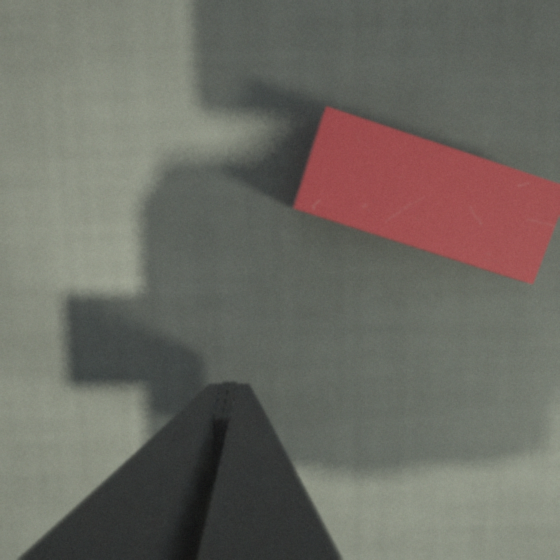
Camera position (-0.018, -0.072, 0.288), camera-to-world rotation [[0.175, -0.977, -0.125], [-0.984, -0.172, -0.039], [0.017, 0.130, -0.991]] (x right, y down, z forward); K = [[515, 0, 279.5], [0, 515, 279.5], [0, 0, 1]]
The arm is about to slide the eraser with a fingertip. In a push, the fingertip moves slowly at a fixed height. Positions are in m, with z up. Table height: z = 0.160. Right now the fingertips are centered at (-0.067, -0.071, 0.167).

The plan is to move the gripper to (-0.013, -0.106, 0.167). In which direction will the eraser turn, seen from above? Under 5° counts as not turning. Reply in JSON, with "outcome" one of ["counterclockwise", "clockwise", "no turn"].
{"outcome": "no turn"}

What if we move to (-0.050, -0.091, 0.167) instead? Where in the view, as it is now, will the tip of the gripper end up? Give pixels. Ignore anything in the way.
(323, 360)
